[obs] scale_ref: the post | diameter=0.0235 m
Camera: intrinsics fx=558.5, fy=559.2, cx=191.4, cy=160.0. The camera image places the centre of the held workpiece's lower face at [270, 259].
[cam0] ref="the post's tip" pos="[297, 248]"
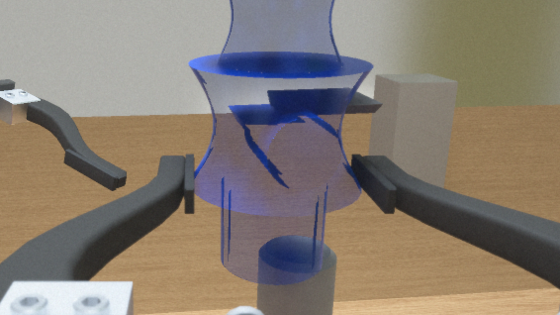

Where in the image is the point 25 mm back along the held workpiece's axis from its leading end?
[274, 176]
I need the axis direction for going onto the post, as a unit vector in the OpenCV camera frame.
[0.00, 0.96, 0.29]
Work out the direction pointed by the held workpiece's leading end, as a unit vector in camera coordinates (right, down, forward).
[0.01, 0.95, 0.31]
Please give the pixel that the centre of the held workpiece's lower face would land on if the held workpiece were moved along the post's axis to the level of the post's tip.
[270, 263]
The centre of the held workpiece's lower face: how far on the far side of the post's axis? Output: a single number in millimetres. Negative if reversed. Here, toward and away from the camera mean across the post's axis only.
-11.2
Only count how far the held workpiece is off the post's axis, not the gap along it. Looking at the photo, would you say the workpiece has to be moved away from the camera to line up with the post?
Yes
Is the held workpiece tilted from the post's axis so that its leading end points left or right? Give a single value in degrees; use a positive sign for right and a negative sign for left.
0
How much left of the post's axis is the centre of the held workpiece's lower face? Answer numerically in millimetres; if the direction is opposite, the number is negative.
7.7
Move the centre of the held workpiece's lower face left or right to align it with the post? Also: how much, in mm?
7.7 mm right
